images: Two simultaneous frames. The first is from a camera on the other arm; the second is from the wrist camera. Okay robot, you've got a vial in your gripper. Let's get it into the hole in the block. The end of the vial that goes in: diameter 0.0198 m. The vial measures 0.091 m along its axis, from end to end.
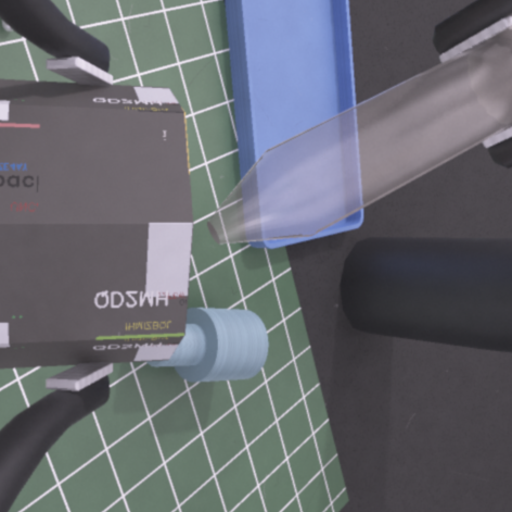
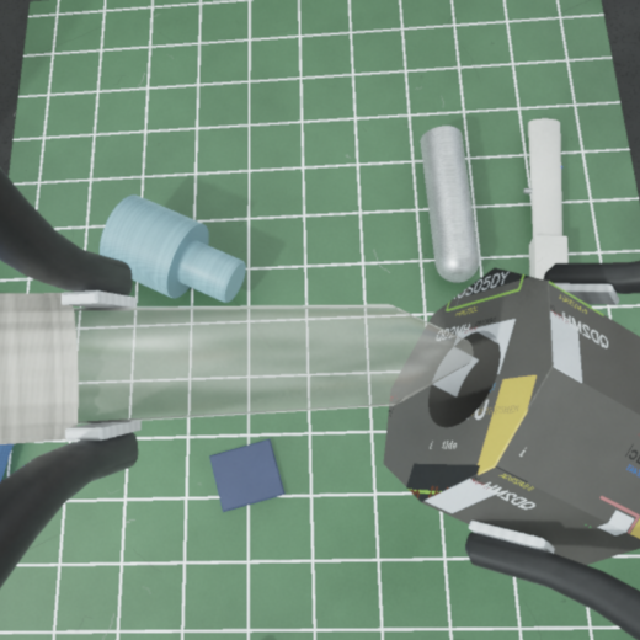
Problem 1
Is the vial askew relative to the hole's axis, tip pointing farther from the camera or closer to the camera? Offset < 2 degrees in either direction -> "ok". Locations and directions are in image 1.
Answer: Closer

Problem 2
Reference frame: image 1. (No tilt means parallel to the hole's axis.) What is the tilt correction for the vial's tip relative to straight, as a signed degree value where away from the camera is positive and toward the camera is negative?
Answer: +3.9°

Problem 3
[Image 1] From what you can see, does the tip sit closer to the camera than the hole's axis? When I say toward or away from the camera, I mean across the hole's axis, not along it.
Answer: Yes

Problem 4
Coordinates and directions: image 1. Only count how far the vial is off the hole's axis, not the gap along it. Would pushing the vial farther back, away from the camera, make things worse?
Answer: No

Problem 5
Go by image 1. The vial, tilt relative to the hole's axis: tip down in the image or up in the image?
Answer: Down
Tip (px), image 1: (213, 232)
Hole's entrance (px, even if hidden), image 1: (170, 224)
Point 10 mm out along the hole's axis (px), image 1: (217, 224)
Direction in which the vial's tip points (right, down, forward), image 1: [-0.85, 0.45, -0.29]
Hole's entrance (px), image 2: (462, 378)
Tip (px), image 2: (466, 352)
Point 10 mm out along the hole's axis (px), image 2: (426, 359)
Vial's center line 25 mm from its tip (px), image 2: (355, 356)
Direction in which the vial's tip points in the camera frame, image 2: [0.94, -0.03, 0.34]
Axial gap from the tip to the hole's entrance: 7 mm
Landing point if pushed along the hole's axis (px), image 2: (492, 367)
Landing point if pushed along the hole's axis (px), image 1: (177, 232)

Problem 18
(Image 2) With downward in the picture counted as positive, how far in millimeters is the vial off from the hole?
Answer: -5 mm

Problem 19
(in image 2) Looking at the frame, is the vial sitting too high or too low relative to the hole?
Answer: Too high
